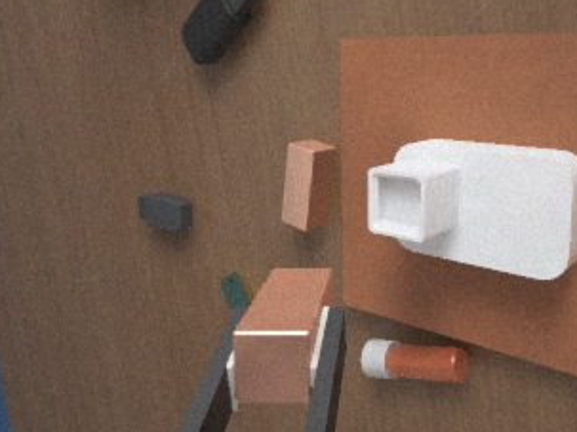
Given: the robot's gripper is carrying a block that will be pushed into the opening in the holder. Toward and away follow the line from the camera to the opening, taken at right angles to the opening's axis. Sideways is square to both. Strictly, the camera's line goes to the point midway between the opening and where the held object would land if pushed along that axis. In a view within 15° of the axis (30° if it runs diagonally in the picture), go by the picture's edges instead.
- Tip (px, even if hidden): [303, 295]
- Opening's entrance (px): [395, 204]
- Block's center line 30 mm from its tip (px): [280, 348]
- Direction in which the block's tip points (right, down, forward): [0.00, -0.16, 0.99]
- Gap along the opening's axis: 45.0 mm
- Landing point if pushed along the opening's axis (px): [396, 251]
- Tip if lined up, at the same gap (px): [301, 237]
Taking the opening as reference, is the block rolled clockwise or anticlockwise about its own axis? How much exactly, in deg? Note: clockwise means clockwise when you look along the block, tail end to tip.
0°
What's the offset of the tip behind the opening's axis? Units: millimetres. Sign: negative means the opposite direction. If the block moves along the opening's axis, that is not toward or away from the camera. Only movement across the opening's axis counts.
7.3
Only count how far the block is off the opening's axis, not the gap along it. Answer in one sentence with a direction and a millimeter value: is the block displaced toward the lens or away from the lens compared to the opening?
It is displaced 7.3 mm away from the lens.
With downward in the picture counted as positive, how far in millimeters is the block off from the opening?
+14.8 mm
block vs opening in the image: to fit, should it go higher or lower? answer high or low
high
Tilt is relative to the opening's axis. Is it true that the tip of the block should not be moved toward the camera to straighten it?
No
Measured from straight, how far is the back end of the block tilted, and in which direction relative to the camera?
31°, toward the camera
